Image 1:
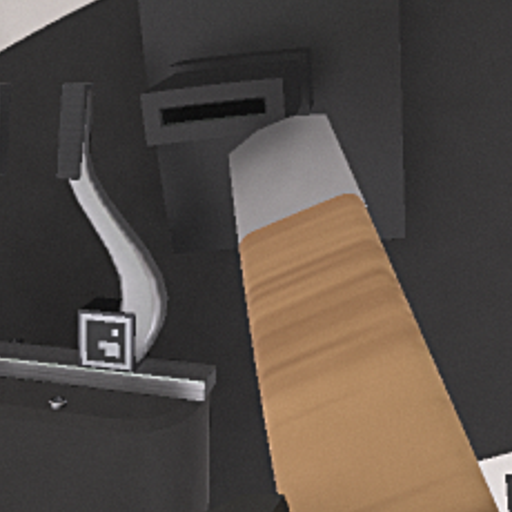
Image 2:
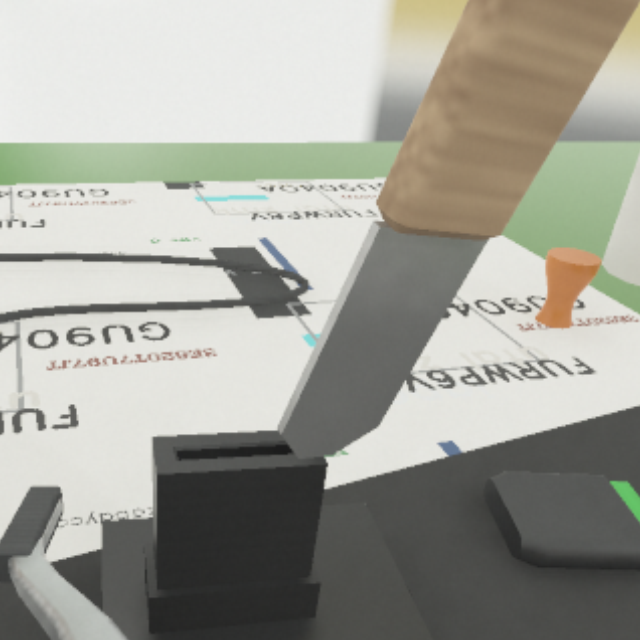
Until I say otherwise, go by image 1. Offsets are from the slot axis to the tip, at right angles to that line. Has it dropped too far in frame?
Yes

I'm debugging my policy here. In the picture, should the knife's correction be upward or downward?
Upward

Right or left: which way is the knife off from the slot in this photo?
It's off to the right.

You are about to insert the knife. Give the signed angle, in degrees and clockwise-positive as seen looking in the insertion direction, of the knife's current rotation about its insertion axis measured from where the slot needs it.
-16°

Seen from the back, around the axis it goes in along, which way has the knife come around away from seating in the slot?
Counterclockwise

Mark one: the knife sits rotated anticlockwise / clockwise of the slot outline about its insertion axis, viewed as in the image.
anticlockwise

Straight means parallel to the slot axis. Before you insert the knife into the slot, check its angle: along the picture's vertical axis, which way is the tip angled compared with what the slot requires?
Up

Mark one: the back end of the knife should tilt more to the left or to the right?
left

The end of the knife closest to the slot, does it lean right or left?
It leans left.

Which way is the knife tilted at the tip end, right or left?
Left
